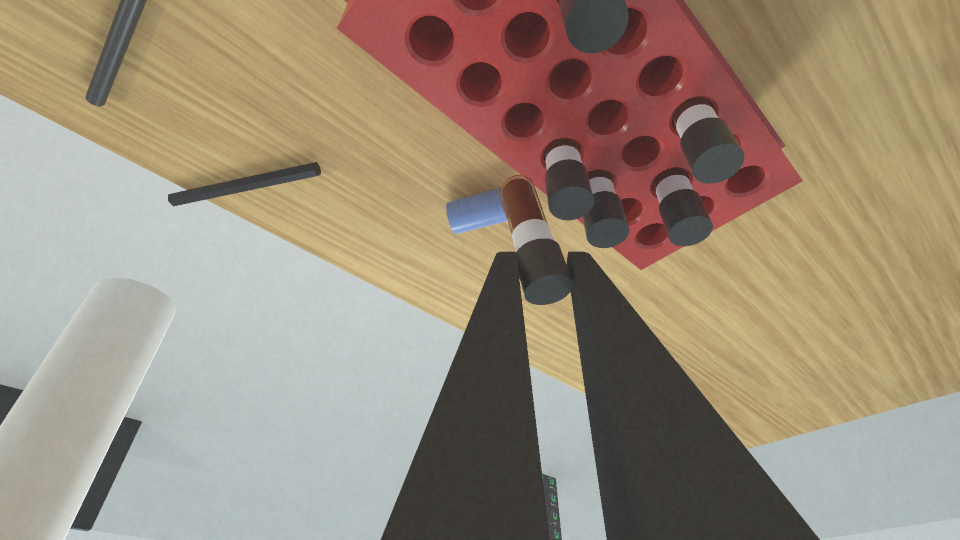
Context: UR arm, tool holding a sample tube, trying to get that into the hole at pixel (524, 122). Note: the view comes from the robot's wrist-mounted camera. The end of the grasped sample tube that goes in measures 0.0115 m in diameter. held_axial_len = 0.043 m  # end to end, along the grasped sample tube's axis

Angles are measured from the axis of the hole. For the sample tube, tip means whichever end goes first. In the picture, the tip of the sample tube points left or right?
left
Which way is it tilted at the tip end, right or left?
left
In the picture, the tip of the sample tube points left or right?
left
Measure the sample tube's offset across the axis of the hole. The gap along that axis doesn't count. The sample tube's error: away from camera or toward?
Away from the camera.
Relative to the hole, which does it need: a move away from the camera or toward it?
toward
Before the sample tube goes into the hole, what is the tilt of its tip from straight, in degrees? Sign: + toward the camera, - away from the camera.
+3°
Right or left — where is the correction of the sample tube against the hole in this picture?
Right
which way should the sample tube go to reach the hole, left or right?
right
